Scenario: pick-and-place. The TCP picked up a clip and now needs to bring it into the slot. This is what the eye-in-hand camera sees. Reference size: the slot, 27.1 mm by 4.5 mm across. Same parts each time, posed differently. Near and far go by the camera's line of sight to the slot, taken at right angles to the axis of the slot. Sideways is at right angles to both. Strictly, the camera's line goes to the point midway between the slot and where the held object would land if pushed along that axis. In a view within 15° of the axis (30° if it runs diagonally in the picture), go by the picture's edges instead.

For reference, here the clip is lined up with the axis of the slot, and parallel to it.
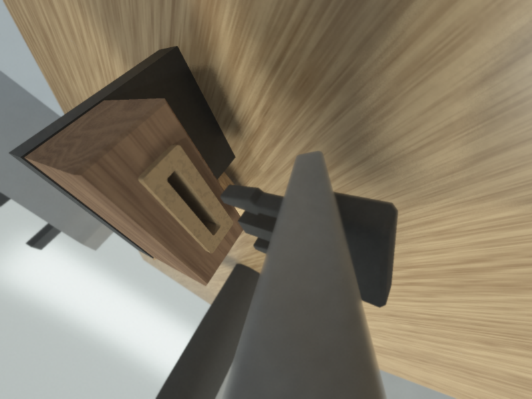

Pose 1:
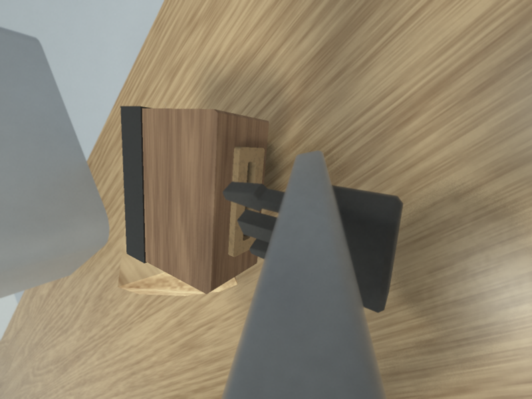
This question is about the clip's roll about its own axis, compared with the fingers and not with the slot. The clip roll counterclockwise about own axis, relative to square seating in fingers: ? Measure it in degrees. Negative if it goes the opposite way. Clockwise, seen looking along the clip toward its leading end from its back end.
-7
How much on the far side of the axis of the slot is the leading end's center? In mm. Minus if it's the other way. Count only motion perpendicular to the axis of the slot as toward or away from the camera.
-16.5

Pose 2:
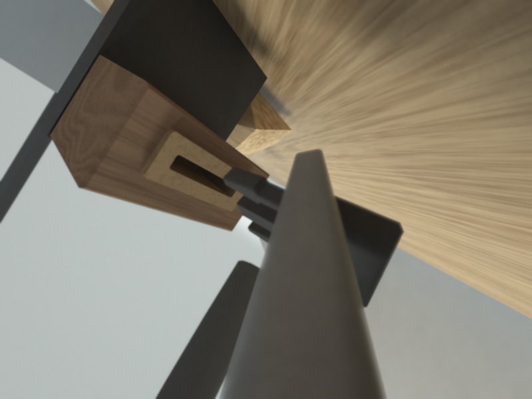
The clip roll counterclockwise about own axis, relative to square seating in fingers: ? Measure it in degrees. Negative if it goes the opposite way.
0
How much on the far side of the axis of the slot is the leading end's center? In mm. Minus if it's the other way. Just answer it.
-2.3

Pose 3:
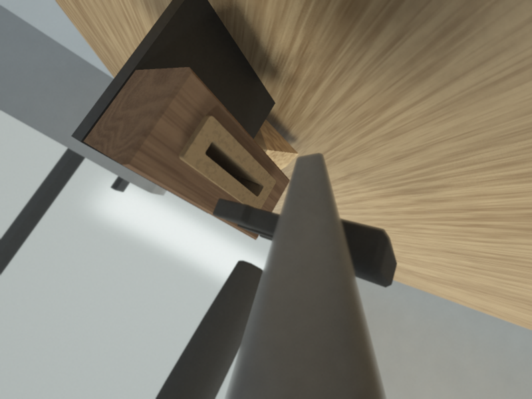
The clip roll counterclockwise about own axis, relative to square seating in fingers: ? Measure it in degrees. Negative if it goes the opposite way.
20
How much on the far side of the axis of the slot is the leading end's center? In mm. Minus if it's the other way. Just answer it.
-3.4

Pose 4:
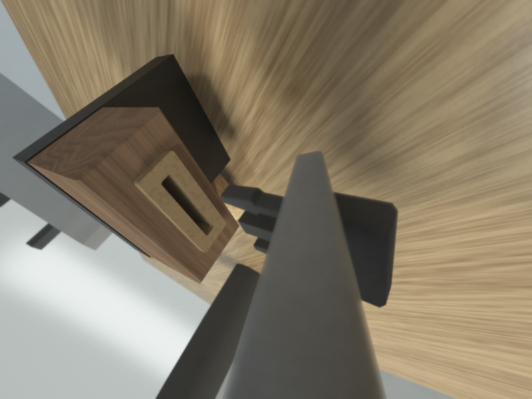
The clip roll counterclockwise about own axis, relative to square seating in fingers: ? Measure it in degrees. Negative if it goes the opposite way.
0
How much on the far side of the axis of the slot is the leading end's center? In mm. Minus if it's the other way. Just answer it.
-2.2

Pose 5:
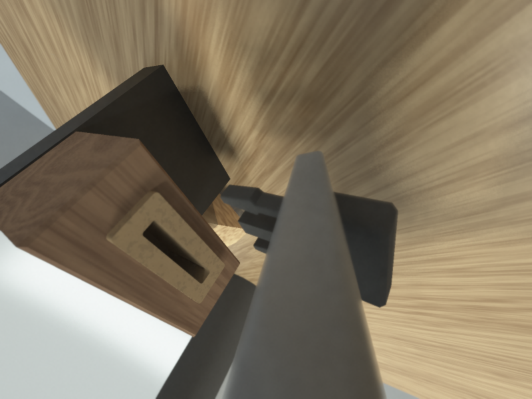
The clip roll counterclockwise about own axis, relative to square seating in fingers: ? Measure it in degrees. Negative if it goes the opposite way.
0
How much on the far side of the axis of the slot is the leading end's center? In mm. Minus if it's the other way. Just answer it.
4.1
